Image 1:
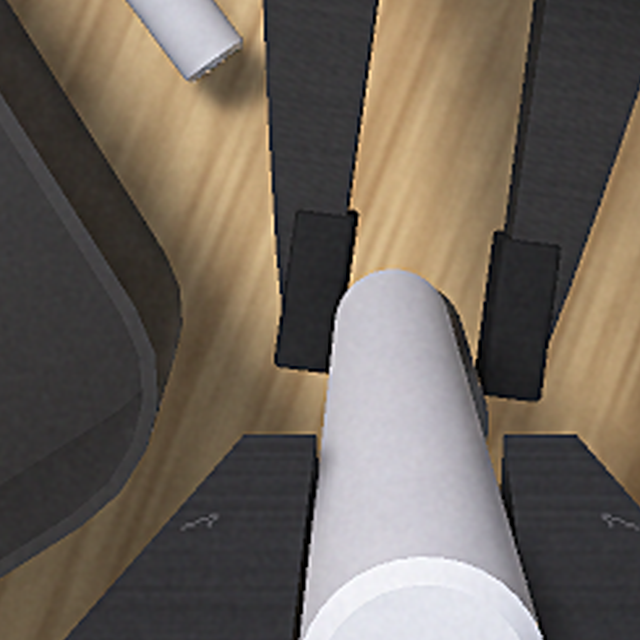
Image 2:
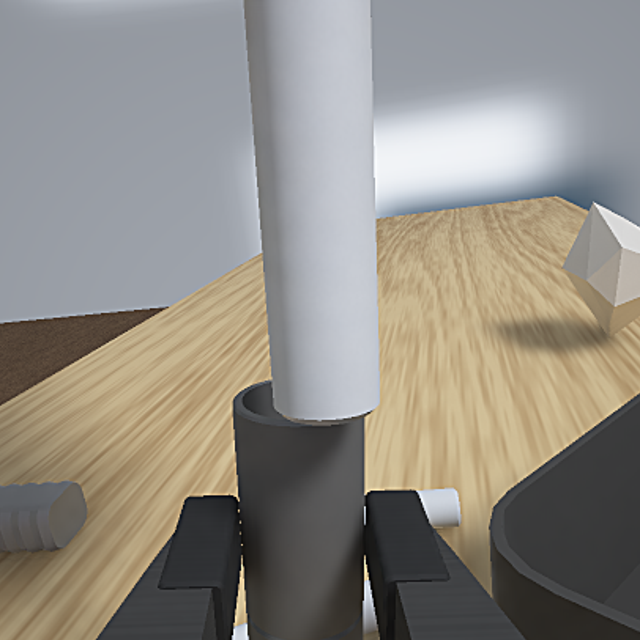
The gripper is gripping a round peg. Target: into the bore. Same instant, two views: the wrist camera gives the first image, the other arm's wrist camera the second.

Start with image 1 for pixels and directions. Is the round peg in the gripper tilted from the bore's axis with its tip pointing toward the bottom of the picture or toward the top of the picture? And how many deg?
up, 3 degrees

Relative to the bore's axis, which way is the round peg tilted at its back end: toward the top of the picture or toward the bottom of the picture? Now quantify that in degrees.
down, 3 degrees

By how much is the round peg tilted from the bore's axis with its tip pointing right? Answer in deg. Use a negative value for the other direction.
-1

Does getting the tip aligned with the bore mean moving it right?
yes

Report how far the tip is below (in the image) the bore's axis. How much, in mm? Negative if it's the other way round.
-13.5

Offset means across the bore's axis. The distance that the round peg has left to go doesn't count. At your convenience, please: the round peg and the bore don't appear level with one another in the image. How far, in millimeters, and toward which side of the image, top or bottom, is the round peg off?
Toward the top, 13.5 mm
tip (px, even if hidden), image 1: (392, 324)
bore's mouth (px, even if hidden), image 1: (407, 423)
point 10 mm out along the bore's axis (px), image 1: (408, 445)
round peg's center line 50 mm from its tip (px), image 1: (404, 468)
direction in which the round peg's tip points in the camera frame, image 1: [-0.04, -0.03, 1.00]
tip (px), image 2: (327, 409)
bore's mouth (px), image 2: (298, 397)
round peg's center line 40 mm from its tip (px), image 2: (311, 96)
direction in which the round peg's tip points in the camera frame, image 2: [0.06, 0.96, 0.27]
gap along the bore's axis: 3.1 mm
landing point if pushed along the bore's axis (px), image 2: (327, 430)
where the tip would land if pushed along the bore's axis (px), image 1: (392, 319)

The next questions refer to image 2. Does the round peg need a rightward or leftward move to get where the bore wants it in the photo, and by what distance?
Leftward, 4.2 mm

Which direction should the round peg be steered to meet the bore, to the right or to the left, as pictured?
It should be steered to the left.
